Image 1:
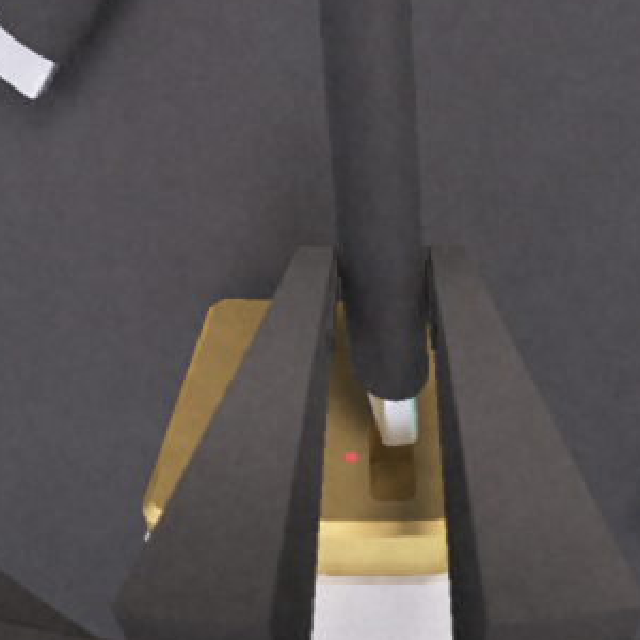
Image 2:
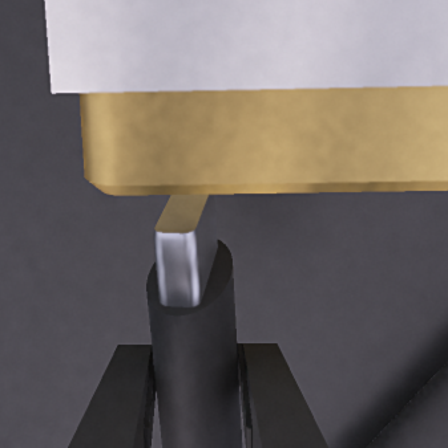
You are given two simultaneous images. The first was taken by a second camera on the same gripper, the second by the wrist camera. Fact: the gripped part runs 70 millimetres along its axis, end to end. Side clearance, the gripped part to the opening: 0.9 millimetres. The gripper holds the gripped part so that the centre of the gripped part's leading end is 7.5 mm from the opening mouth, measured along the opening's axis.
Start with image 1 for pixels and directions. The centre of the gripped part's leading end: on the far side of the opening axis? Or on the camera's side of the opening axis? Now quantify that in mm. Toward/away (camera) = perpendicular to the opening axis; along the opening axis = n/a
Far side, 3.0 mm
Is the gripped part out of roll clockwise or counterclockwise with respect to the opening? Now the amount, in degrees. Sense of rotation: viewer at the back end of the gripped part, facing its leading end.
Counterclockwise, 11°
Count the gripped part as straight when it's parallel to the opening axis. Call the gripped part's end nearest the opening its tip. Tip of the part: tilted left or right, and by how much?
Right by 3°
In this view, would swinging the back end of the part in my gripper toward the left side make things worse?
Yes
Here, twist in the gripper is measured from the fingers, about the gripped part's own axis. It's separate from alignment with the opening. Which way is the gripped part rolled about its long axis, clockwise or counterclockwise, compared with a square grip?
Counterclockwise
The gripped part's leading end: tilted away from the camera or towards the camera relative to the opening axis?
Towards
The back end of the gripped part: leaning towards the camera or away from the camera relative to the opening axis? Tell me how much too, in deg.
Away, 4°
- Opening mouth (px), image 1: [391, 458]
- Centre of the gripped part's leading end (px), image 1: [391, 412]
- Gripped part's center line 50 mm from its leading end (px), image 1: [370, 108]
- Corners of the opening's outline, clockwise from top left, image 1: [369, 419], [412, 418], [416, 501], [367, 501]
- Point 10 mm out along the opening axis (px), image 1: [391, 414]
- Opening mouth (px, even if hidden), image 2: [183, 157]
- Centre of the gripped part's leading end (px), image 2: [185, 204]
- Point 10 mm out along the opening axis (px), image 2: [185, 230]
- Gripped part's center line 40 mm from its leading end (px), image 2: [203, 441]
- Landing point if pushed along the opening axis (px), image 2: [184, 150]
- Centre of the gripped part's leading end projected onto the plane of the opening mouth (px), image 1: [391, 445]
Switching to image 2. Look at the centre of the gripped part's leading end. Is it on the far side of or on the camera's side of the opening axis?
Far side
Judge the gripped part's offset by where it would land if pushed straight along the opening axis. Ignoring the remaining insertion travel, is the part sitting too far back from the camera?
Yes.
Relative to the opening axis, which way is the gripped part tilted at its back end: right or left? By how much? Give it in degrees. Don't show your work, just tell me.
Right, 3°
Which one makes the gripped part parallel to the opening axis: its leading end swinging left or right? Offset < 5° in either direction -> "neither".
neither
